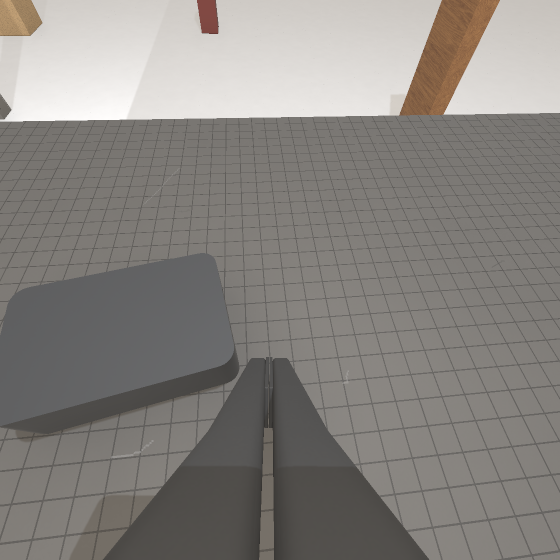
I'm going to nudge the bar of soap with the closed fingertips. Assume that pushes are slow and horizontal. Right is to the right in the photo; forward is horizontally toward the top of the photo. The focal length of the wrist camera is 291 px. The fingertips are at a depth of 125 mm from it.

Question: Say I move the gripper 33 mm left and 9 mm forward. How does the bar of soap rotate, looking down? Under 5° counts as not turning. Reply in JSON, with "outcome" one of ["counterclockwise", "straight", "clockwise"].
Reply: {"outcome": "straight"}

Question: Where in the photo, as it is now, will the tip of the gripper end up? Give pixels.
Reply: [194, 352]

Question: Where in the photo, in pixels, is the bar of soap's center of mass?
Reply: [130, 336]

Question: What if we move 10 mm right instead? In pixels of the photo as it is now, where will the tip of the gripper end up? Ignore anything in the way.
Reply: [292, 372]

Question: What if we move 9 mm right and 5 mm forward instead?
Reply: [290, 361]
